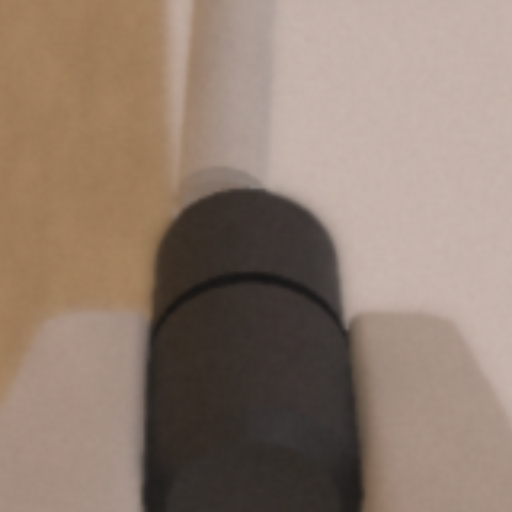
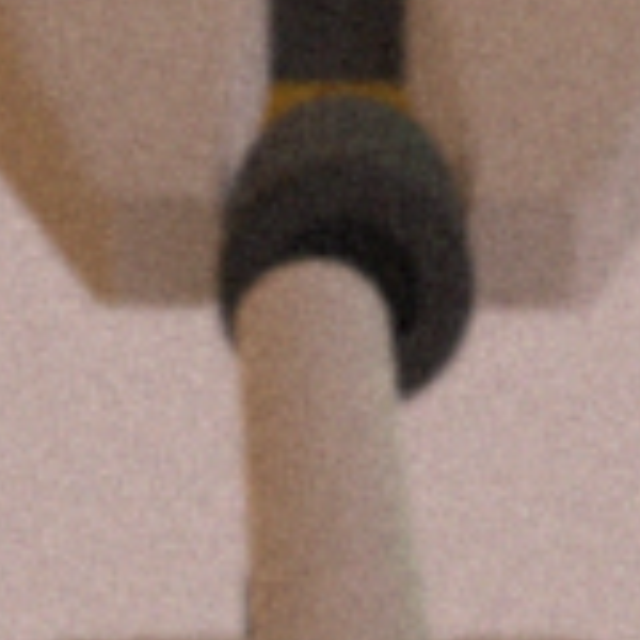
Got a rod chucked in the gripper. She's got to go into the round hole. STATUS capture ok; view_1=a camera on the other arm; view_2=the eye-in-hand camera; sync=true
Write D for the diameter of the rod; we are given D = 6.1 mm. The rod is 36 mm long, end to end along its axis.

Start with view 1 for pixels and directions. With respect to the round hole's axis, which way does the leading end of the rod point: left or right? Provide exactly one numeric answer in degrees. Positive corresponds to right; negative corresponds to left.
-3
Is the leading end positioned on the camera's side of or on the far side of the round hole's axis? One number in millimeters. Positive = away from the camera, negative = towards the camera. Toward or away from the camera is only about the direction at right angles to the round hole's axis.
0
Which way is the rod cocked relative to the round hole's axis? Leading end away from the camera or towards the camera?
away
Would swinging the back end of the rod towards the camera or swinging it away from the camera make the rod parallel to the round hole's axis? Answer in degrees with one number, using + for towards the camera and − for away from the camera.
-15
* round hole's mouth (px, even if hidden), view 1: [246, 268]
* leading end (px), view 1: [221, 209]
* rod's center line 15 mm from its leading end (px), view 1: [231, 54]
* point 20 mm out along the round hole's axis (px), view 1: [241, 119]
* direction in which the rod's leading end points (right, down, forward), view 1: [-0.05, 0.75, -0.66]
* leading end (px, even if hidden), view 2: [310, 325]
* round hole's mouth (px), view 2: [345, 290]
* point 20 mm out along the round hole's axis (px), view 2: [348, 386]
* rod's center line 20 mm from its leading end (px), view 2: [335, 573]
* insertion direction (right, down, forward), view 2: [0.01, -0.32, 0.95]
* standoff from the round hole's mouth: 7 mm
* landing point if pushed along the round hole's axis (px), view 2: [311, 295]
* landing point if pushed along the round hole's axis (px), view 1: [221, 265]
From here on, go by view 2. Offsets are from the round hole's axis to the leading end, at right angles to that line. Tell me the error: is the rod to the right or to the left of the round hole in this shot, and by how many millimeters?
To the left, 1 millimeter
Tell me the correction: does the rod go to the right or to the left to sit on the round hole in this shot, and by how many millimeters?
To the right, 1 millimeter
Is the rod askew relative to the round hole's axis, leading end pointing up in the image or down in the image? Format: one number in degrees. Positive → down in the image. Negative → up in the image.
-15
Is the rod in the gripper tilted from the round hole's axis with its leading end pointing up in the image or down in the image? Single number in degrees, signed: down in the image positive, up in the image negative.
-15
